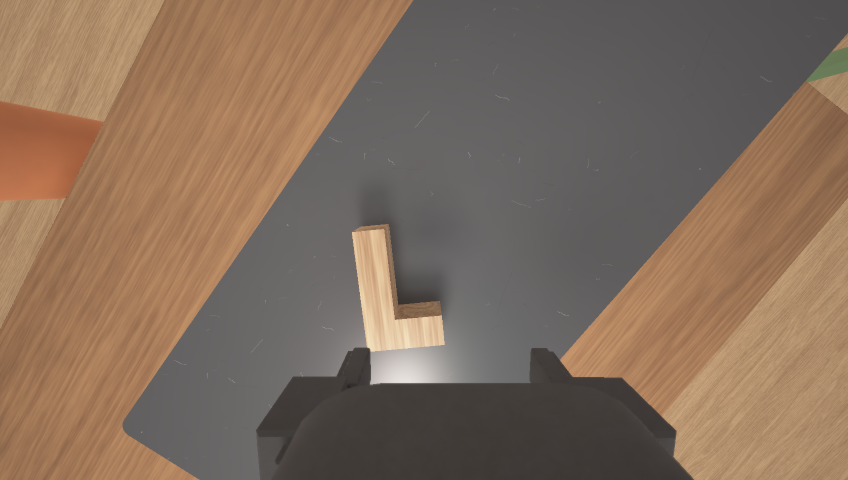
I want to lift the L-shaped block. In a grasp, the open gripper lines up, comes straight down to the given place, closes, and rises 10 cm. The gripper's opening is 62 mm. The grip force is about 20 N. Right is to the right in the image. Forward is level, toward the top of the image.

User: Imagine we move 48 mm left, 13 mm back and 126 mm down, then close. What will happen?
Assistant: The fingers miss it, and close on air.

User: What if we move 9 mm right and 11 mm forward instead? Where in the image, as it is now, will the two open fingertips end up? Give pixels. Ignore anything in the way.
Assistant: [394, 337] and [555, 338]

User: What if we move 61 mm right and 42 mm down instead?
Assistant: [502, 322] and [624, 322]

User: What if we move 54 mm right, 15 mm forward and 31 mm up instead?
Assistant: [536, 370] and [746, 371]
